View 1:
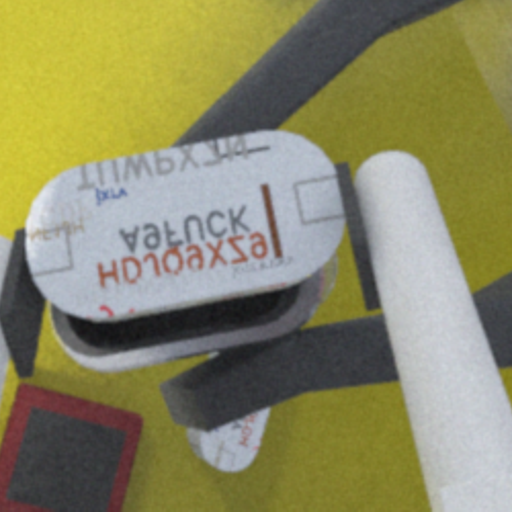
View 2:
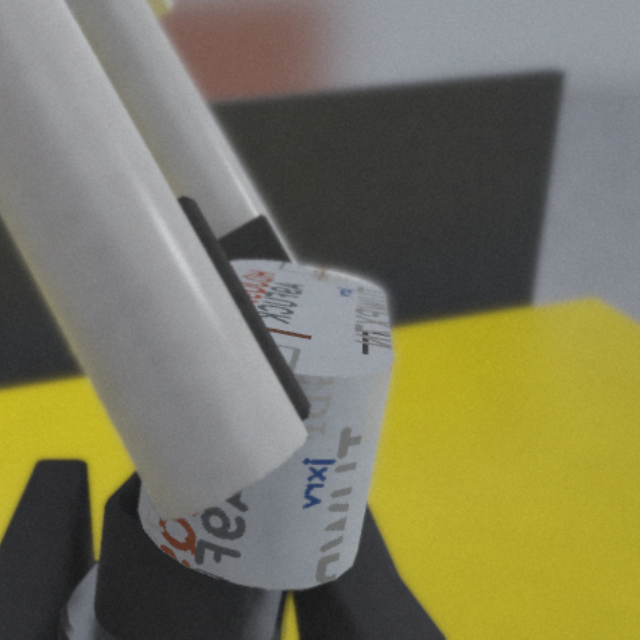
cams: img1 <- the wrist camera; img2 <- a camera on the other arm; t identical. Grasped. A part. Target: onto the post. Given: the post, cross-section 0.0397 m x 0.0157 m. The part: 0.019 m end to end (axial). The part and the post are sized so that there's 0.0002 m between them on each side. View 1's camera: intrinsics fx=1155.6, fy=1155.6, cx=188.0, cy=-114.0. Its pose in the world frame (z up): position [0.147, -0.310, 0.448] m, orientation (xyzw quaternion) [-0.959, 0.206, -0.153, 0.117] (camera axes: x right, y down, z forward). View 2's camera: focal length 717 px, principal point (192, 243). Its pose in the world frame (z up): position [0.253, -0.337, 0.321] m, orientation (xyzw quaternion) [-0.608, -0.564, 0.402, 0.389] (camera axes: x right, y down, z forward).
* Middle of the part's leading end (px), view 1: (187, 234)
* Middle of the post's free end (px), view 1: (173, 287)
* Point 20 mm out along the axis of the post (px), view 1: (149, 294)
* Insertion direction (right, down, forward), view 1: [0.15, 0.28, 0.95]
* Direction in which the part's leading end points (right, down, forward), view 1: [0.01, 0.37, 0.93]
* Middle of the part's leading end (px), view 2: (265, 463)
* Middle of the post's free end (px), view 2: (205, 473)
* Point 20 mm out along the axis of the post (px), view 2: (222, 306)
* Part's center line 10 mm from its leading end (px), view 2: (278, 378)
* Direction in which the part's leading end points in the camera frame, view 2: [-0.13, 0.98, 0.18]
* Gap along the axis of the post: 4 mm
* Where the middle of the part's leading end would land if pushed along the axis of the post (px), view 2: (262, 496)
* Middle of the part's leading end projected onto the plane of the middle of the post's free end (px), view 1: (191, 234)
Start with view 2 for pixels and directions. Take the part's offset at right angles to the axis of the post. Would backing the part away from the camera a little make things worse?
No
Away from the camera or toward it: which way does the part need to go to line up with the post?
away
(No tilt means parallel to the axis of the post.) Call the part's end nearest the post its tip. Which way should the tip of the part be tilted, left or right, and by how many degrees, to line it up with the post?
Right, 3 degrees
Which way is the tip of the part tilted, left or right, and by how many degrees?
Left, 3 degrees
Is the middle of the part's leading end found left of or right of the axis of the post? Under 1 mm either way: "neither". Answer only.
Right
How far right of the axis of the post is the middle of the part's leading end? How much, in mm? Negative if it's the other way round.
+7
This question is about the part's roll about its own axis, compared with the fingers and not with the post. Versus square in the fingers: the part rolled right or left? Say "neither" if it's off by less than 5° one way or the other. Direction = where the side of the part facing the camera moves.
neither
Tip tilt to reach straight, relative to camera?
9° toward the camera.
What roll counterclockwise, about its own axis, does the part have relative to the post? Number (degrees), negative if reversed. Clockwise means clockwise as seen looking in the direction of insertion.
0
